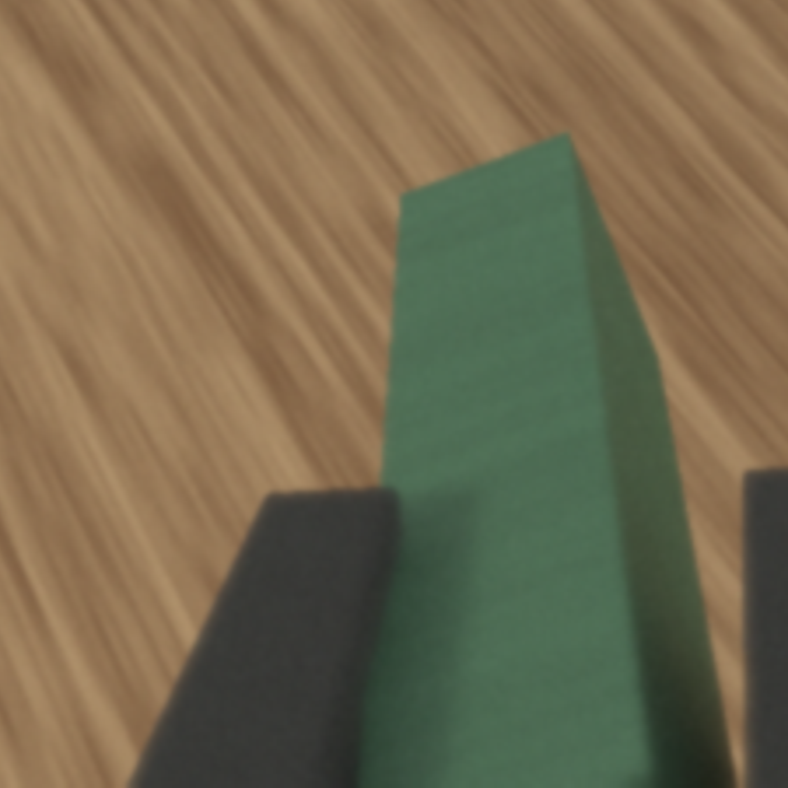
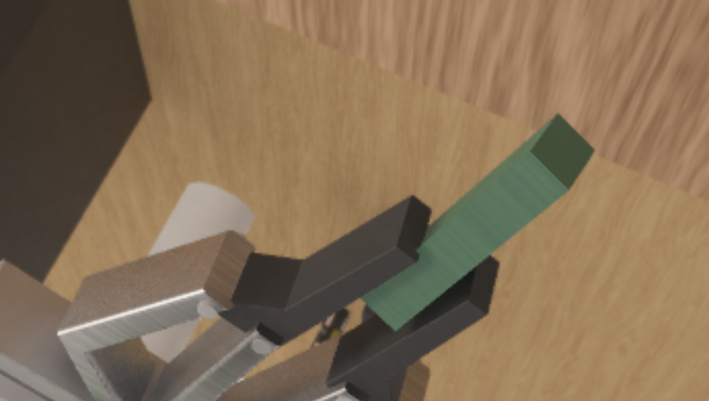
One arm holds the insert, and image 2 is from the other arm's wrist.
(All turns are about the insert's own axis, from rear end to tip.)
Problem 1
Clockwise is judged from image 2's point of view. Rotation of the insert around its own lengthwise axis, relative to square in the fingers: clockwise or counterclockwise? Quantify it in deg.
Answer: 16.2° clockwise
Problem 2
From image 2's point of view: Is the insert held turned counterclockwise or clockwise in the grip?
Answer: Clockwise
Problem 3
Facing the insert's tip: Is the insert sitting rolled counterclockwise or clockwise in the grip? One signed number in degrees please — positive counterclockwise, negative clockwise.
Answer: -16.2
